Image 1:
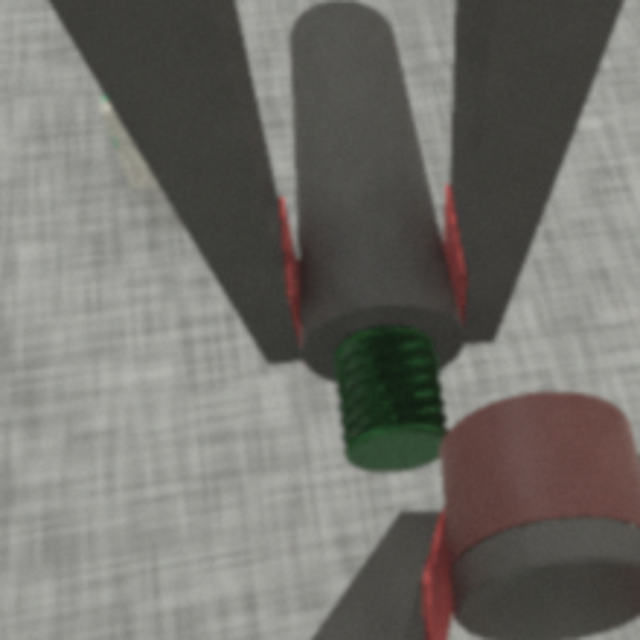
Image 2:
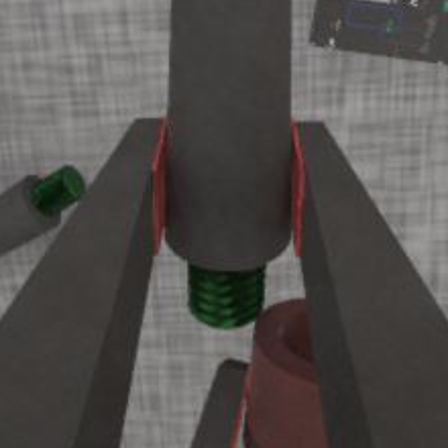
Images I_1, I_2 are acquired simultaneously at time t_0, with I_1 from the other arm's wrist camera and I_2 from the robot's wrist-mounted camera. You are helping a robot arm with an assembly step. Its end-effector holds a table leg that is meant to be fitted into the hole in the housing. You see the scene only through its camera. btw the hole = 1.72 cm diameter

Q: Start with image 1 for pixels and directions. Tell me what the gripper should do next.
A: Tilt the table leg's rear end 3° to the right and 9° away from the viewer, pivoting on its tip. Shift the table leg 19.9 mm to the right and 2.7 mm toward the viewer. Then push it straight in.
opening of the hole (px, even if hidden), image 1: [537, 447]
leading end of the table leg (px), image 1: [398, 453]
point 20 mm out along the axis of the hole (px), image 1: [520, 338]
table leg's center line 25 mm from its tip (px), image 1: [379, 308]
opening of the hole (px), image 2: [323, 337]
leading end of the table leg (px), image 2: [226, 303]
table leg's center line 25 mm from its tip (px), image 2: [228, 196]
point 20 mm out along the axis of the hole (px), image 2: [335, 244]
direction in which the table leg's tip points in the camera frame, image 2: [-0.01, 0.94, 0.33]
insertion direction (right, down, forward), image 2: [-0.08, 0.98, 0.19]
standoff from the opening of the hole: 3.1 mm
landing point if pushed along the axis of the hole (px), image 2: [224, 317]
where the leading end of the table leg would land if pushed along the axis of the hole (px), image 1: [399, 471]
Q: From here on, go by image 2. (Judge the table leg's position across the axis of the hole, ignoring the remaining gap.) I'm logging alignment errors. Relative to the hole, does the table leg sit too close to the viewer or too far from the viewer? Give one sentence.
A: It sits too far from the viewer.
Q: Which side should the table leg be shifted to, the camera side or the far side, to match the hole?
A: The camera side, 1.6 mm.
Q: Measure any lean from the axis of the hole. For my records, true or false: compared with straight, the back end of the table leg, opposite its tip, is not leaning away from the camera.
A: True
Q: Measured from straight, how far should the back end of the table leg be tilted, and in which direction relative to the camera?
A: 9°, away from the camera
